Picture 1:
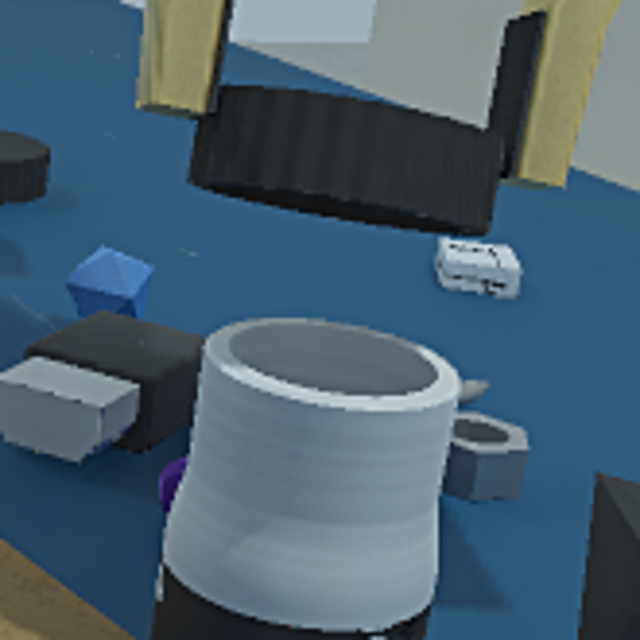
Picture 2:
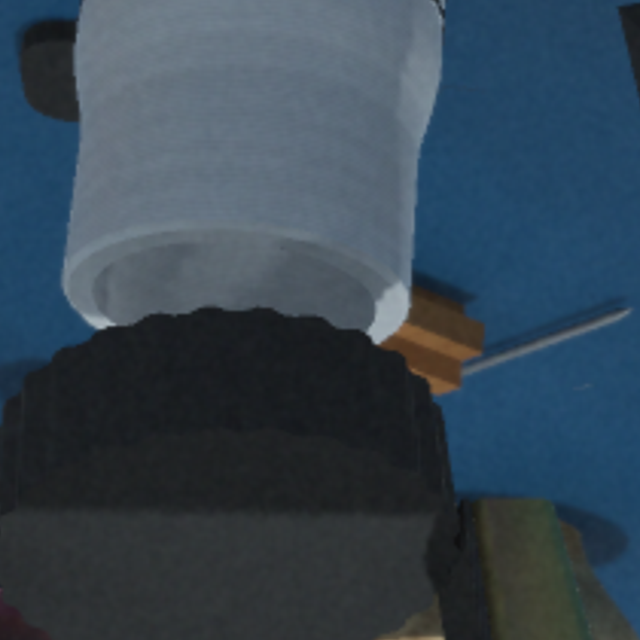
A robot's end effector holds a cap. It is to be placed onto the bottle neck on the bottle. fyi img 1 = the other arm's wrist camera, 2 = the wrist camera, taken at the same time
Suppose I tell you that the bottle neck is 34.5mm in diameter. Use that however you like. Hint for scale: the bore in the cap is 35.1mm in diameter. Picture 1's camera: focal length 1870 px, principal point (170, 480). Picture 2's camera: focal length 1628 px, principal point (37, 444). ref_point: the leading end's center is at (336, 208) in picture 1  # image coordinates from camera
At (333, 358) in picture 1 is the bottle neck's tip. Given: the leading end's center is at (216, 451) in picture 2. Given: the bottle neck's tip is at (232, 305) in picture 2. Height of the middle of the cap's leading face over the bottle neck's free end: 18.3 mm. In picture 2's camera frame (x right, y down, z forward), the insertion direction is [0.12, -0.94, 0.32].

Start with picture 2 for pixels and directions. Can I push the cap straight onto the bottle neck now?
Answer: No. Tilt the cap's rear end 6.6° to the left and 16.5° away from the viewer, pivoting on its leading end. Shift the cap 8.2 mm away from the viewer. Then slide it straight on.
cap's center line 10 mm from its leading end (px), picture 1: (350, 134)
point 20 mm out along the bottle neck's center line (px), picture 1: (357, 212)
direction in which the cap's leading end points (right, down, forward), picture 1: [-0.18, 0.98, 0.08]
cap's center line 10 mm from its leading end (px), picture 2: (220, 543)
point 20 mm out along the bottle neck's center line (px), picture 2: (214, 495)
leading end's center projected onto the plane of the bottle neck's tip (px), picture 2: (233, 270)
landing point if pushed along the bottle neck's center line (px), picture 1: (315, 338)
